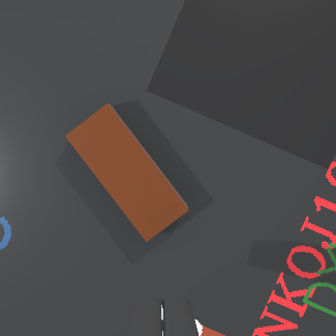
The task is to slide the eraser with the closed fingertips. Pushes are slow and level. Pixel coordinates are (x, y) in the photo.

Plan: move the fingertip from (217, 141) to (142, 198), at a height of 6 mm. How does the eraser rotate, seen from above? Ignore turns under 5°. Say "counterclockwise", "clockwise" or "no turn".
clockwise
